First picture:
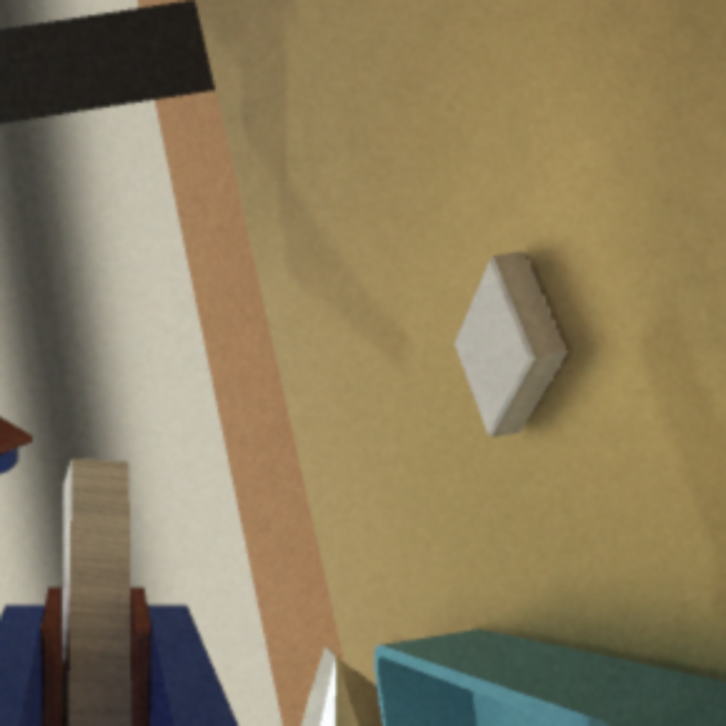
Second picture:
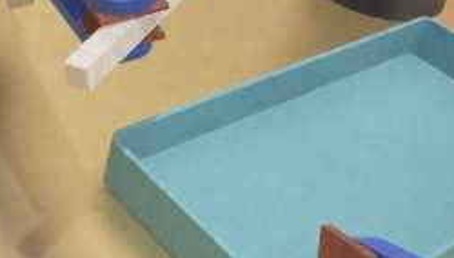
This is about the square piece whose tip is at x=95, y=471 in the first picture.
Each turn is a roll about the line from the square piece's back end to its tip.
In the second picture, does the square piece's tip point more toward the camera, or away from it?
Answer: Toward
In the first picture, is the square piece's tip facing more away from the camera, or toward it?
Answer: Away
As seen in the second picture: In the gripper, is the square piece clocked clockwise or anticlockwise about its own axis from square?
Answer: Anticlockwise
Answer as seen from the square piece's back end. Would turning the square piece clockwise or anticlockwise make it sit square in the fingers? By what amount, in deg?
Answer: Anticlockwise, 8.5°
